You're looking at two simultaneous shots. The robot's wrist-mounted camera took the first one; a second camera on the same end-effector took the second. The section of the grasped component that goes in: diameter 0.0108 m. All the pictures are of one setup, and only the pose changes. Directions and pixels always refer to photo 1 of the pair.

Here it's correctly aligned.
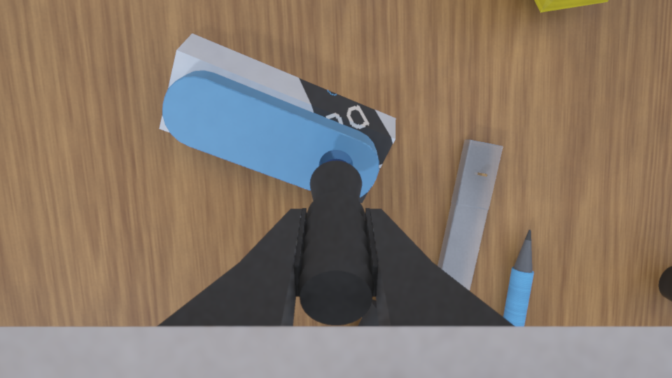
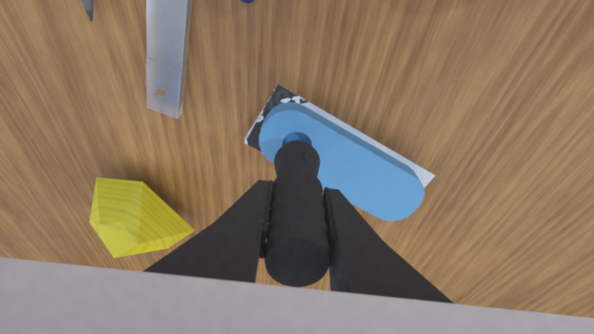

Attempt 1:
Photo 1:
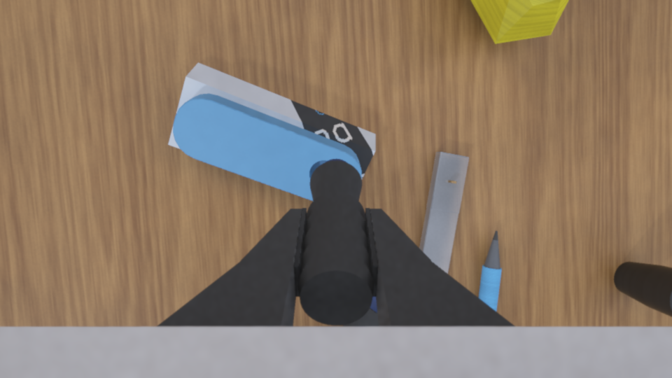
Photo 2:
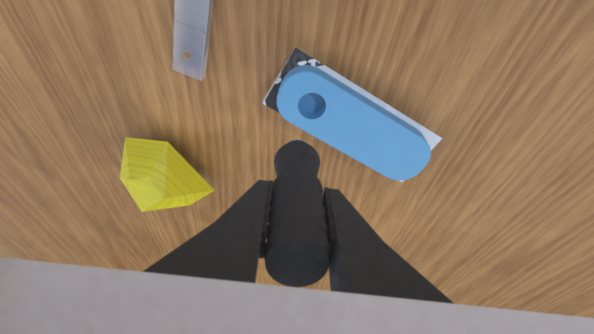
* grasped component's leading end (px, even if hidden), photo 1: (335, 173)
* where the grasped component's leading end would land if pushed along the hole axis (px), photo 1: (333, 150)

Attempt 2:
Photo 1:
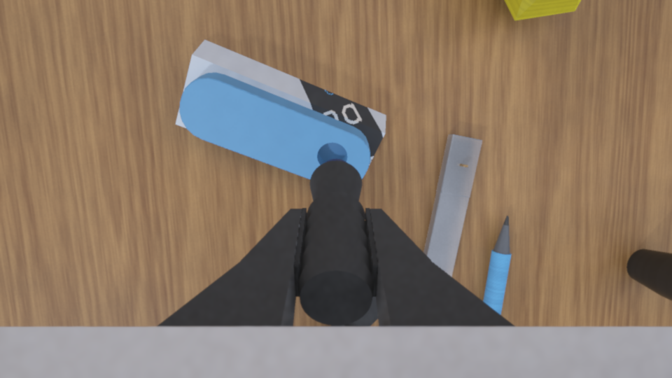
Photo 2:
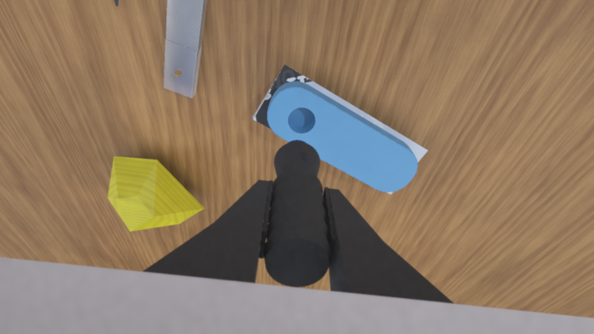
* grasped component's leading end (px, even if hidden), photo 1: (335, 173)
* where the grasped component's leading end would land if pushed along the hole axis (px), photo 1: (335, 146)

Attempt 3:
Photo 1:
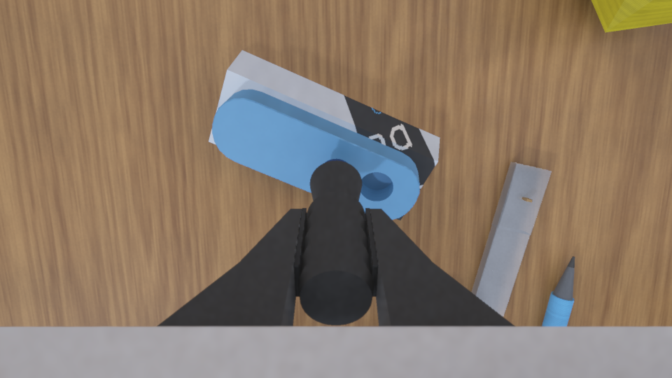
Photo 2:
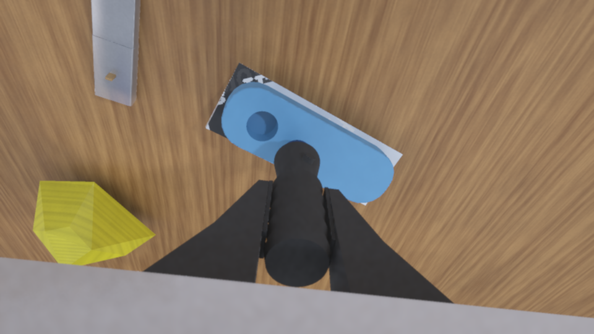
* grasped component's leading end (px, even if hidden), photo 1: (335, 173)
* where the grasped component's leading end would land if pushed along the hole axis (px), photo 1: (337, 166)
